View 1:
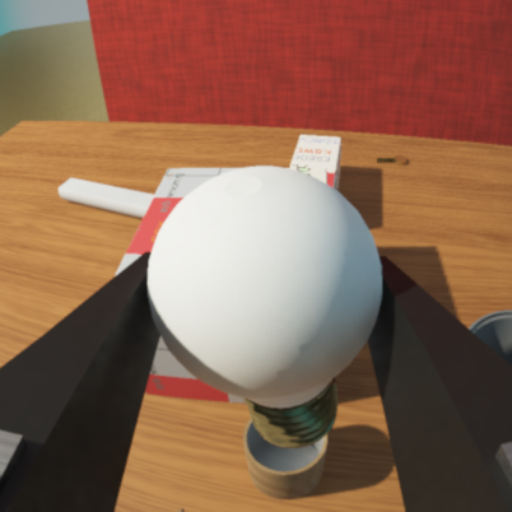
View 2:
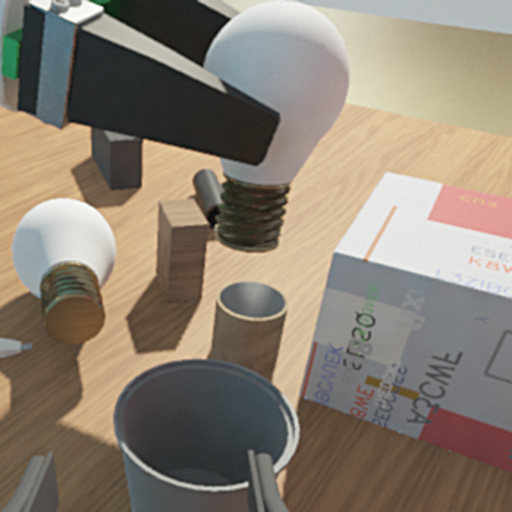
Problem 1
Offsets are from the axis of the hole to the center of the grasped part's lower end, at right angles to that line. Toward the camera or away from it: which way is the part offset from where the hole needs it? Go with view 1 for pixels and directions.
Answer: Toward
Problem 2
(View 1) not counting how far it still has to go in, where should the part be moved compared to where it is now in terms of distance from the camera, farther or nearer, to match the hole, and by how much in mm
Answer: farther, 4.9 mm
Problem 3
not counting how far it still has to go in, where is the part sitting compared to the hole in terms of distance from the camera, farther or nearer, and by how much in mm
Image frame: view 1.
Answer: nearer, 4.9 mm
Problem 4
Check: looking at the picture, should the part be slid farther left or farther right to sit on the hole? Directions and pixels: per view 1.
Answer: Farther left
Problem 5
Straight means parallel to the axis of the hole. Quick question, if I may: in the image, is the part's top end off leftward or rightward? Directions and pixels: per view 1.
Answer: It is off 6.7° leftward.
